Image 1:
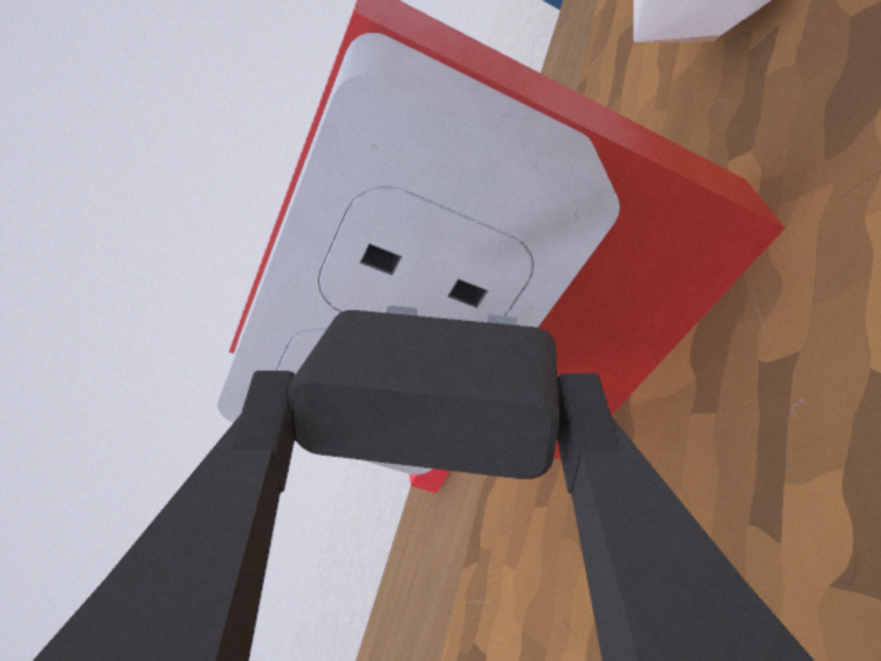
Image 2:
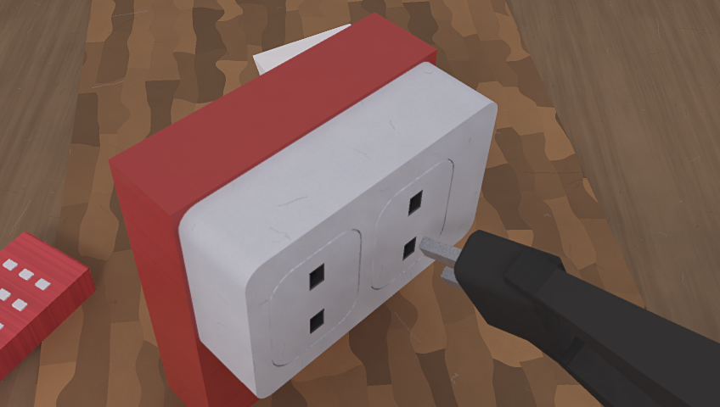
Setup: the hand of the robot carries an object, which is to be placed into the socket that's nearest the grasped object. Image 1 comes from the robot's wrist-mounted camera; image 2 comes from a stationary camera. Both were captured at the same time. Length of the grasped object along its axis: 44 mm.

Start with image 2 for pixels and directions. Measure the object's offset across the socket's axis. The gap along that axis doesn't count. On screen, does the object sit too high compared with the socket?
No

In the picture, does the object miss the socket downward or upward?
It misses downward in the picture.

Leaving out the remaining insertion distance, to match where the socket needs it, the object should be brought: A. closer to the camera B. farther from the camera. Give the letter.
A

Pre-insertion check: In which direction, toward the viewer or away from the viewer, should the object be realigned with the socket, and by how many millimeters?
Toward the viewer, 5.3 mm

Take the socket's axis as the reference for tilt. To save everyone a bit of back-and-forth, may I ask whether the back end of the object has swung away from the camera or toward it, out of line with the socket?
Toward

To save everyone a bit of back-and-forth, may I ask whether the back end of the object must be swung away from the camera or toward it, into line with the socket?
Away

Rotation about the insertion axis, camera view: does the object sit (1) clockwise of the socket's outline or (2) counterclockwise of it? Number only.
2

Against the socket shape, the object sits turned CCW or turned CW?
CCW

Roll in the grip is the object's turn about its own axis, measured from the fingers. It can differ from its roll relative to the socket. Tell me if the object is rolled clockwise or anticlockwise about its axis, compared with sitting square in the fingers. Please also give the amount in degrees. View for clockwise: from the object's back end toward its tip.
1° clockwise

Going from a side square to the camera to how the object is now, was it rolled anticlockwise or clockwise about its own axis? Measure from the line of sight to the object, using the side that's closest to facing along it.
clockwise

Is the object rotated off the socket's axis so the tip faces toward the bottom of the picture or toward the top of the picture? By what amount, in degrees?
15° down
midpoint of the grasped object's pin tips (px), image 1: [452, 318]
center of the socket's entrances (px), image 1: [425, 277]
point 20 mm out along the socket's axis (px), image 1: [425, 332]
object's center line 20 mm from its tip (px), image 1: [439, 360]
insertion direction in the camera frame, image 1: [-0.02, -0.64, 0.77]
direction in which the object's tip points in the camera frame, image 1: [0.14, -0.44, 0.89]
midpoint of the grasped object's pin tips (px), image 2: [434, 260]
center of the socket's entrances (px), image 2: [412, 226]
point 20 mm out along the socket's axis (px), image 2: [460, 262]
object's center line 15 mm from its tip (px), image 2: [475, 276]
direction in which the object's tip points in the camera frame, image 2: [-0.79, -0.28, 0.55]
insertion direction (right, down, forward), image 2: [-0.71, -0.54, 0.46]
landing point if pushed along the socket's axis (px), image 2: [409, 241]
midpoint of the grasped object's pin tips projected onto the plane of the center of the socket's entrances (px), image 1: [450, 289]

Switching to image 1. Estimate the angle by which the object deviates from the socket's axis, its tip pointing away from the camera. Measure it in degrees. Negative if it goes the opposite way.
+14
